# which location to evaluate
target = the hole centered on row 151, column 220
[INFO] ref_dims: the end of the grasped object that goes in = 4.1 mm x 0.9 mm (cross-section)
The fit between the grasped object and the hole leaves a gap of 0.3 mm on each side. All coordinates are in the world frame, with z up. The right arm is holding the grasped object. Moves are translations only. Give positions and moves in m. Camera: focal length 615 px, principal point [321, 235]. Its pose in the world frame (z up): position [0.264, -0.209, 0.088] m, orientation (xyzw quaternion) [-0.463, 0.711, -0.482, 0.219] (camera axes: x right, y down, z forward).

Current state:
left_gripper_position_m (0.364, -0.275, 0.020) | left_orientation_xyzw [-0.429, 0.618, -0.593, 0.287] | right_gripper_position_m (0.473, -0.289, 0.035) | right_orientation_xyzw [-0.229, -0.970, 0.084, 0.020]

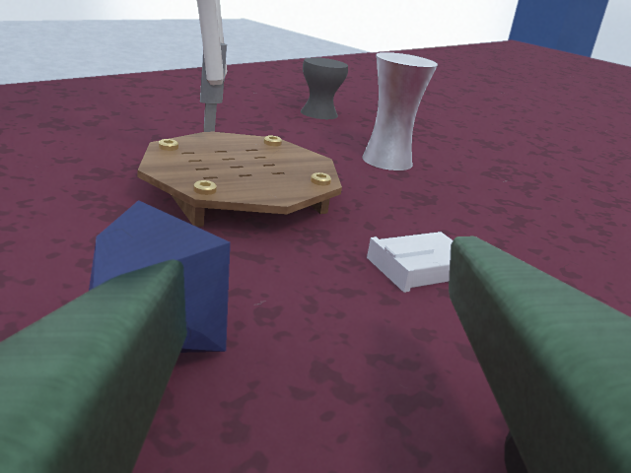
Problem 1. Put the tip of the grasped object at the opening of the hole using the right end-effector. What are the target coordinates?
(0.462, -0.290, 0.031)
